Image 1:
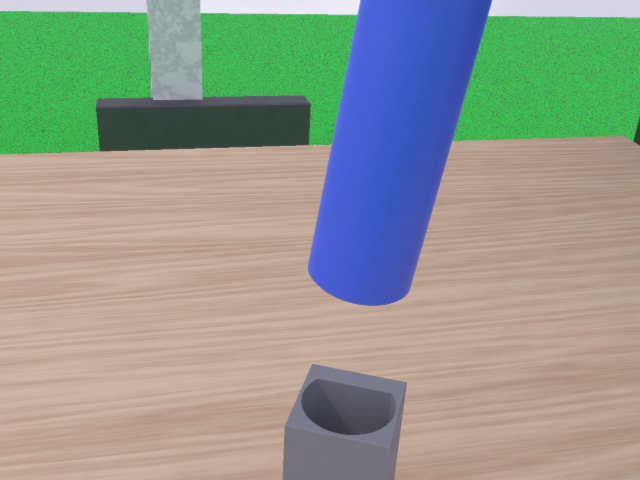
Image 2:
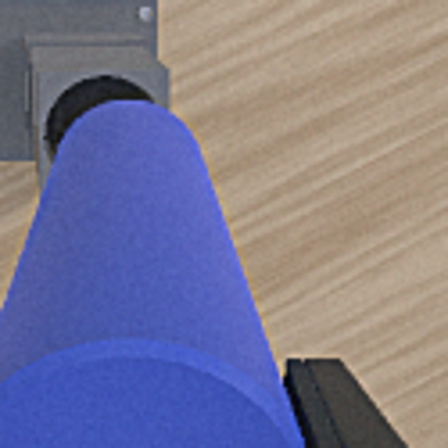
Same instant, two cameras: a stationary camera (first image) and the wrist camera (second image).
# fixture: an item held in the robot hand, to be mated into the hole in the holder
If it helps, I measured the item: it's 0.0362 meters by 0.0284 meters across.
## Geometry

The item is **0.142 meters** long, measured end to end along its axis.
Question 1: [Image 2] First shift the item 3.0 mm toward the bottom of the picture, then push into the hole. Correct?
No. Swing the item's back end 7° to the right, pivoting on its tip. Twist it 26° anticlockwise, as seen from its back end. Then make that move, and slide it straight in.

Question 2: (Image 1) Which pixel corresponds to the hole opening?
[348, 402]

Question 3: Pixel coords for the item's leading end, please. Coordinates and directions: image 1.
[358, 277]

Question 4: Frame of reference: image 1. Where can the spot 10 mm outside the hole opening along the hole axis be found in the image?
[350, 381]

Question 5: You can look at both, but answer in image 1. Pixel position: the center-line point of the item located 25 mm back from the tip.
[373, 213]

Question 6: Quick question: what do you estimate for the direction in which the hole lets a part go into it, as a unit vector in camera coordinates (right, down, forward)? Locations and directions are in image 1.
[-0.05, 0.88, 0.47]

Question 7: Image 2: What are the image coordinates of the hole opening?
[104, 136]

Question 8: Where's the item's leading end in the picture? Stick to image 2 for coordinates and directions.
[129, 172]

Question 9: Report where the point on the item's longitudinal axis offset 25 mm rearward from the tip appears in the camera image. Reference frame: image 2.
[129, 199]

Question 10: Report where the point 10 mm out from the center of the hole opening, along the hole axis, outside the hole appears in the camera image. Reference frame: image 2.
[108, 143]

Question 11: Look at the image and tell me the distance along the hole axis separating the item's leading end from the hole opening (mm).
57.2

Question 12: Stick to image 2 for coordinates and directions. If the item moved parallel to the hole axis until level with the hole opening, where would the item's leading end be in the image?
[104, 126]

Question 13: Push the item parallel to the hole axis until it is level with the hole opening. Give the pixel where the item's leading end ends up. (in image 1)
[347, 407]

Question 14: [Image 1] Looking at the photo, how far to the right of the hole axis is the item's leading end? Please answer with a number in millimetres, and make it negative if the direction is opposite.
-0.4

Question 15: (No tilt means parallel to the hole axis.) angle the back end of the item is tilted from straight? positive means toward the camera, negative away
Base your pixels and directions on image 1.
+2°
